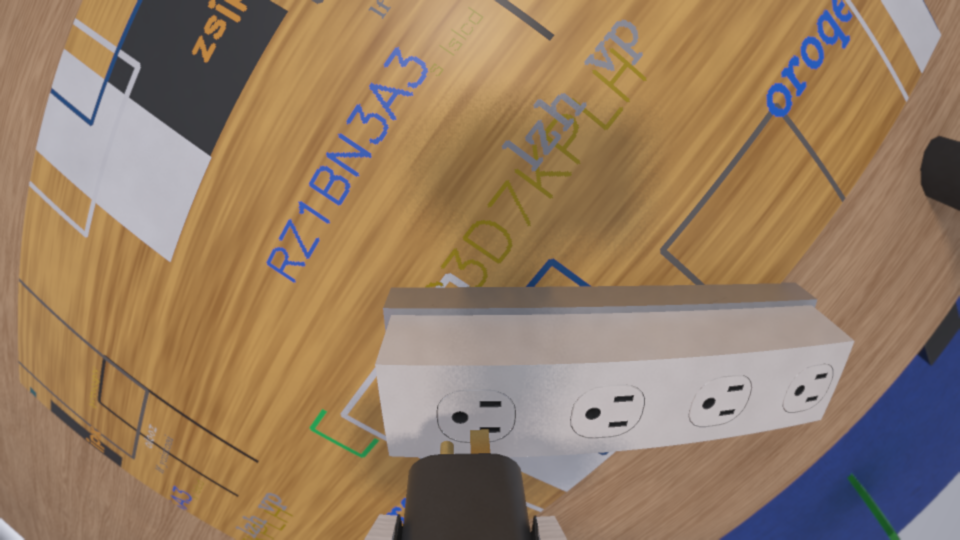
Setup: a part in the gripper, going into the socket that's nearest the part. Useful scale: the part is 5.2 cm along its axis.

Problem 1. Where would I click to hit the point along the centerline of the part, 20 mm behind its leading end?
(465, 487)
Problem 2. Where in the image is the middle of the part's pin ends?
(464, 444)
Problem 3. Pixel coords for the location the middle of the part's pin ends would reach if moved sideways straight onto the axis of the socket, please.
(476, 440)
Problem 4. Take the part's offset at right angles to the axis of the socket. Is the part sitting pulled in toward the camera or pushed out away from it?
Pushed out away from the camera, 2.1 mm.
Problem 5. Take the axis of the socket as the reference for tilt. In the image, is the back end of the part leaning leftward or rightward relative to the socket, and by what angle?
Rightward, 2°
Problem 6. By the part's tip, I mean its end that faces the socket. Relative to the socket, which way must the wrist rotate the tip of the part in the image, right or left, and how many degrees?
Right, 2 degrees
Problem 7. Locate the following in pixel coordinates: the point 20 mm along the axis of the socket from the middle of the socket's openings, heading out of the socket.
(476, 456)
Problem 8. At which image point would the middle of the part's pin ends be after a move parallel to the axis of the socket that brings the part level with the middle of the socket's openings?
(464, 421)
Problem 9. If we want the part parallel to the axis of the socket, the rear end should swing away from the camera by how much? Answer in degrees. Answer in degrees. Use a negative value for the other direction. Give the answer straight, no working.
+1
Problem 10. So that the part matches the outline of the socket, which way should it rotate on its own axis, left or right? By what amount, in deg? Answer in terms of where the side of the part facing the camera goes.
0°
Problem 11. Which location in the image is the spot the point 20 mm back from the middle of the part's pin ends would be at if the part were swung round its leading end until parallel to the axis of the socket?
(463, 487)
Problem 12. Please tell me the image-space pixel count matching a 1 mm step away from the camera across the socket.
2.0
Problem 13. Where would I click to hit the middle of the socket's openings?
(476, 417)
